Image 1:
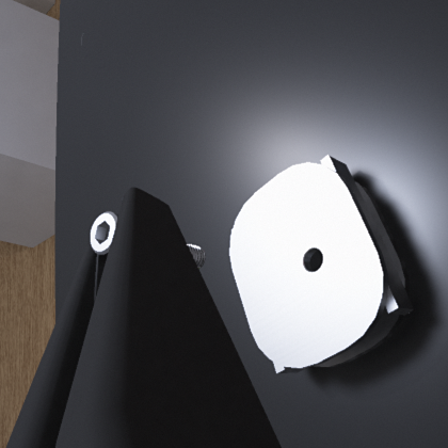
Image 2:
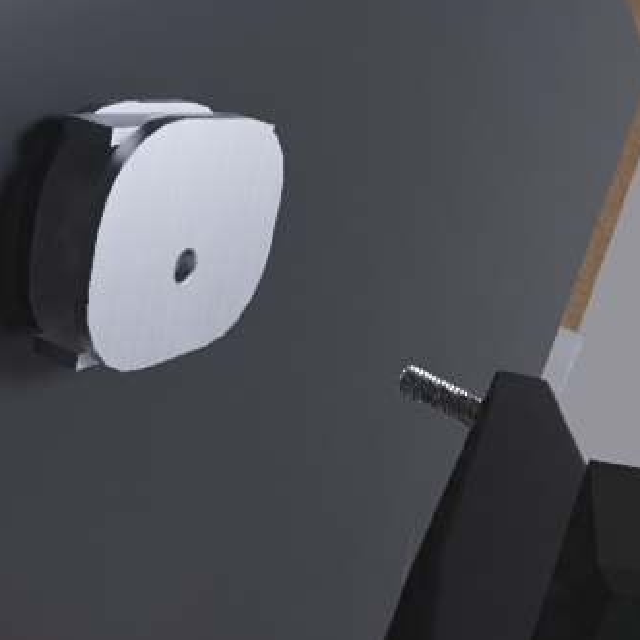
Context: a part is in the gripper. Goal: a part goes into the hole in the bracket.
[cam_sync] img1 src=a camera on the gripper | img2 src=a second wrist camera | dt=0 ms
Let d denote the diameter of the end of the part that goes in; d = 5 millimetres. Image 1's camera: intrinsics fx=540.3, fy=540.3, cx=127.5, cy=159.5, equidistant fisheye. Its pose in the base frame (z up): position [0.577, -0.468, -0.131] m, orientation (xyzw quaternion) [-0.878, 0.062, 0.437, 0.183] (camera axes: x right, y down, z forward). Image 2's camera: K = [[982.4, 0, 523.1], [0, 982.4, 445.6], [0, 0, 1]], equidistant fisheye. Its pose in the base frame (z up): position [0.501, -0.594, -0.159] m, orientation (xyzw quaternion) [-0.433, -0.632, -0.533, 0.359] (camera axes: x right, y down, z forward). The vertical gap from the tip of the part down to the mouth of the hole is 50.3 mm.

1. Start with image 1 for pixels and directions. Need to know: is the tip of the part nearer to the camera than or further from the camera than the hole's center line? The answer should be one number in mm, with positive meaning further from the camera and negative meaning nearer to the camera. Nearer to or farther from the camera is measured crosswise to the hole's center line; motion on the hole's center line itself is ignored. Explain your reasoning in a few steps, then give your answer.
Image 1: leading end at (196, 258), hole at (312, 259)
Image 2: leading end at (404, 378), hole at (185, 266)
Let g be the gap along the axis, d the offset away from image 1's camera, and s the offset downward in image 1
s ≈ 5.8 mm
In image 1 it looks 22.8 mm out along the axis: 0.57 g + 0.82 d - 0.03 s = 22.8
In image 2 it looks 38.4 mm out along the axis: 0.85 g + 0.19 d - 0.5 s = 38.4
Solving: g = 50.1 mm, d = -6.8 mm
Answer: -6.8
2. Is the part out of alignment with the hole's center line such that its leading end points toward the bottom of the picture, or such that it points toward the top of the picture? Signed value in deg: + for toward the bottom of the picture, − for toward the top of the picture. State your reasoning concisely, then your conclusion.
Leading end at (196, 258)
20 mm back along its center line: (123, 238)
If it were straight, that would be at (118, 241)
The difference has a component of 4.5 px toward the top of the picture
At about 5.52 px/mm, that's 4.5 / 5.52 = 0.8 mm
Its back end leans asin(0.8 / 20) = 2° that way, so its leading end points toward the bottom of the picture
Answer: +2
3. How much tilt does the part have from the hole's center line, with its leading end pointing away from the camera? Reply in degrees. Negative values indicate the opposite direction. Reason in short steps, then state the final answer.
If it were straight, the part would be seen about 47° from end-on
It's seen about 43° from end-on
Its back end leans 47 - 43 = 4° nearer to the camera, so its leading end points further from the camera
Answer: +4
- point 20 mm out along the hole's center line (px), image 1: (269, 249)
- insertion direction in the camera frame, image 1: [0.79, 0.27, 0.55]
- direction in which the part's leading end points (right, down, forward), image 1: [0.74, 0.30, 0.60]
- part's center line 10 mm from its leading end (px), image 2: (459, 405)
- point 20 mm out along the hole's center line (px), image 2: (274, 300)
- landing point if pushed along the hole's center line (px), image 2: (154, 282)
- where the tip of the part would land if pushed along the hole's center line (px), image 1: (327, 284)
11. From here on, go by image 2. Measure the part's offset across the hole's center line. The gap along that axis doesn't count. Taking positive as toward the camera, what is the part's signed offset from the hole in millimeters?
+7.8 mm
